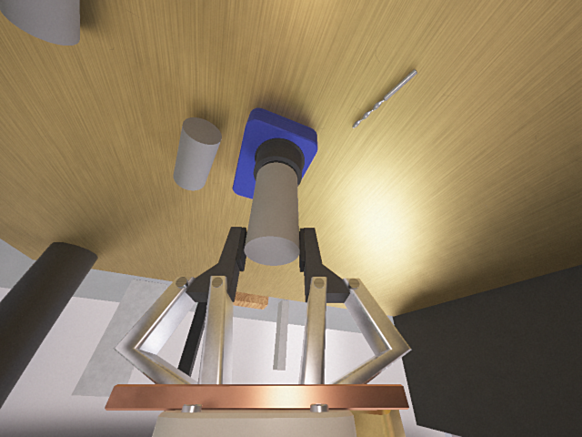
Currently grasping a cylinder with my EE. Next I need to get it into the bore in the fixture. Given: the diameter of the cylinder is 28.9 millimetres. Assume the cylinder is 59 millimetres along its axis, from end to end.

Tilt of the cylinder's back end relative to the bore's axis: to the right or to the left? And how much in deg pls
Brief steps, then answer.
Leading end at [277, 180]
50 mm back along its center line: [273, 238]
If it were straight, that would be at [268, 240]
The difference has a component of 3.9 px to the right
At about 1.8 px/mm, that's 3.9 / 1.8 = 2.2 mm
Its back end leans asin(2.2 / 50) = 3° that way, so its leading end points to the left
=> Right, 3 degrees

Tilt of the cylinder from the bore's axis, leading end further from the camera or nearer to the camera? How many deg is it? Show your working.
If it were straight, the cylinder would be seen about 43° from end-on
It's seen about 39° from end-on
Its back end leans 43 - 39 = 4° nearer to the camera, so its leading end points further from the camera
=> Further, 4 degrees

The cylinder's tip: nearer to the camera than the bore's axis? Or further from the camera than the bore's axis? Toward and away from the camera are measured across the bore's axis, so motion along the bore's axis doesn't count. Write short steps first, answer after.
Leading end at [277, 180], bore at [277, 176]
Gap along the axis ≈ 14.5 mm
Pushed straight in, it lands at [278, 166]
Its miss has a component of 10.0 px nearer to the camera
Scale that way ≈ 1.01 px/mm
Offset = 10.0 / 1.01 = 9.9 mm
=> Nearer
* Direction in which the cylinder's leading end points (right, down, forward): [0.00, -0.76, 0.65]
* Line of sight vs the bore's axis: 42 degrees
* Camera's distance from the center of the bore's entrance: 16.7 cm
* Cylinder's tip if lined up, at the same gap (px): [275, 189]
